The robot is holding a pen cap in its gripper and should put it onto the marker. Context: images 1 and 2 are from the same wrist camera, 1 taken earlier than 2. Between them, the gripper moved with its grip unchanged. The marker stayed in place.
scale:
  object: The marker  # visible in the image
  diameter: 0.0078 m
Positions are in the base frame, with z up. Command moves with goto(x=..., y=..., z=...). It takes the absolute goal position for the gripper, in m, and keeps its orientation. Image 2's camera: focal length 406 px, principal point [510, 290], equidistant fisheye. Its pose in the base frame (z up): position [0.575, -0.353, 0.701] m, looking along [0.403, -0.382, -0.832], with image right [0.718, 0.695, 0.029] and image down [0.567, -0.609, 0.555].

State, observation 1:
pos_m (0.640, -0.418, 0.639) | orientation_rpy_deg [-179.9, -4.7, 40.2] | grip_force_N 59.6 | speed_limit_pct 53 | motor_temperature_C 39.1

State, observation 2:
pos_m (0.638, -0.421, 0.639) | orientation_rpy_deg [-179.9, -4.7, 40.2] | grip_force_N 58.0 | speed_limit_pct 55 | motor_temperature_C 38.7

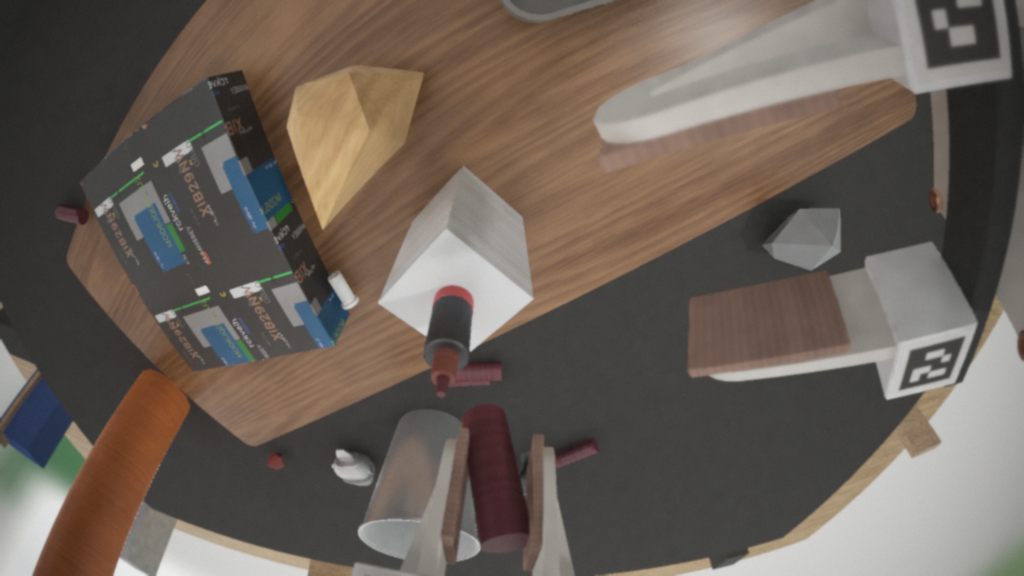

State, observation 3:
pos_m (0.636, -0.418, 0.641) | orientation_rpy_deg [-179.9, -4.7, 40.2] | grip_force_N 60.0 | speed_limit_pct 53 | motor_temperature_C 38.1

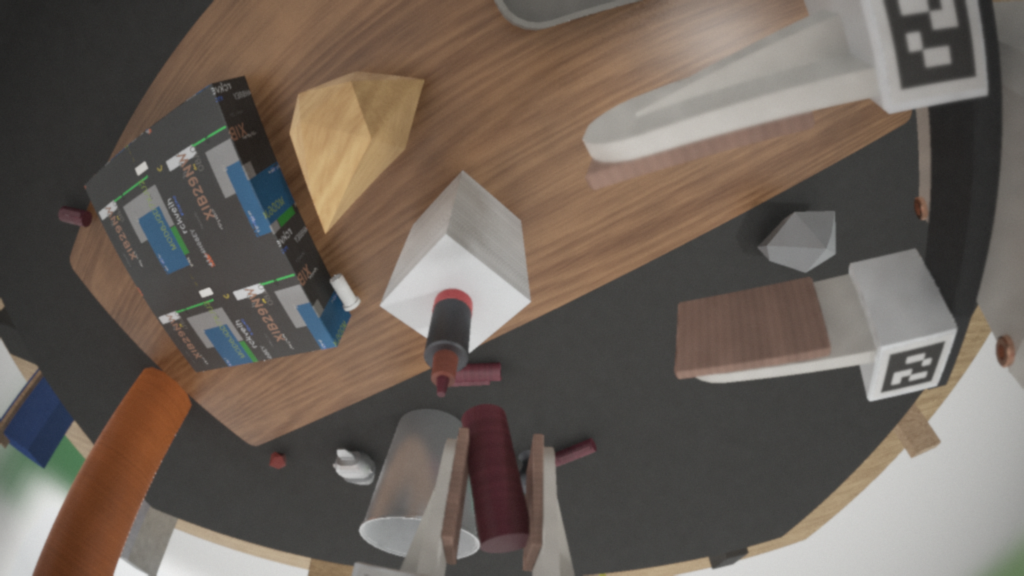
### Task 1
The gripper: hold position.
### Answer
goto(x=0.636, y=-0.418, z=0.641)

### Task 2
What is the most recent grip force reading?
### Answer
60.0 N

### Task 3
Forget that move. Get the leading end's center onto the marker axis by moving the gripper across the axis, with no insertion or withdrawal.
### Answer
goto(x=0.626, y=-0.425, z=0.641)

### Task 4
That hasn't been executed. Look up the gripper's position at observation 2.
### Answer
(0.638, -0.421, 0.639)
